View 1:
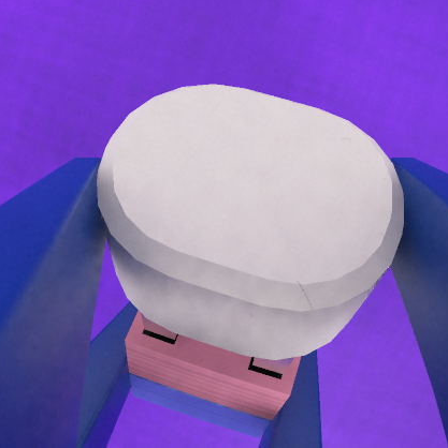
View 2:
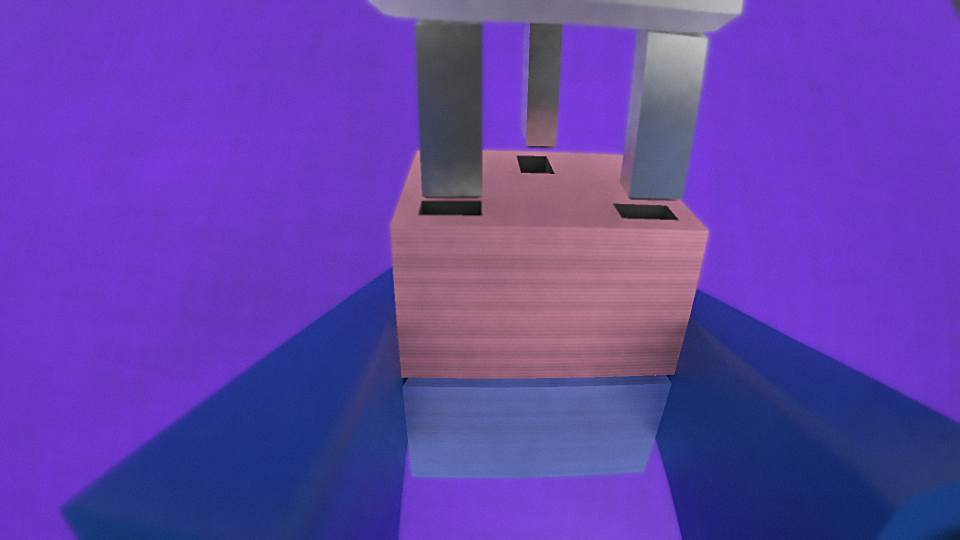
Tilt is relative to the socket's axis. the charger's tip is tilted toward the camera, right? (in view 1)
no
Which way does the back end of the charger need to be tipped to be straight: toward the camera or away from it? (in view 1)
The back end needs to be tipped away from the camera.
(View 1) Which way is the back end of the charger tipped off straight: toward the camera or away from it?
The back end is tipped toward the camera.
